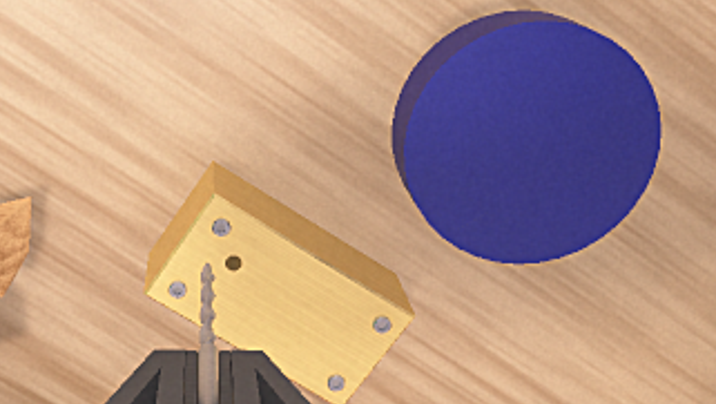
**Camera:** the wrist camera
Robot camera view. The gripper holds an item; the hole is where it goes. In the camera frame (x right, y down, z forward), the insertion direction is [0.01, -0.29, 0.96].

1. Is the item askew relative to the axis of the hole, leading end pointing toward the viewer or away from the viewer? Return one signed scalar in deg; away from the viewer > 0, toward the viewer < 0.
0
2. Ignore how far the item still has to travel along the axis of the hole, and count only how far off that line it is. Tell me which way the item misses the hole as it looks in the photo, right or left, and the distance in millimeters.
Left, 5.4 millimeters
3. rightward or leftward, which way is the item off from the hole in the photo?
leftward
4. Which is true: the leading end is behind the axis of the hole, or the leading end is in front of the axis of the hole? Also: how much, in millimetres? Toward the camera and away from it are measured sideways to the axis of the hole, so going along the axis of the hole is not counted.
3.5 mm in front
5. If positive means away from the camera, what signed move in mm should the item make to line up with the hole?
+3.5 mm
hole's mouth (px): (233, 263)
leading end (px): (208, 269)
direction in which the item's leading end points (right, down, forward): [0.02, -0.29, 0.96]
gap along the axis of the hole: 10.2 mm
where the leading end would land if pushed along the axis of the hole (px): (208, 249)
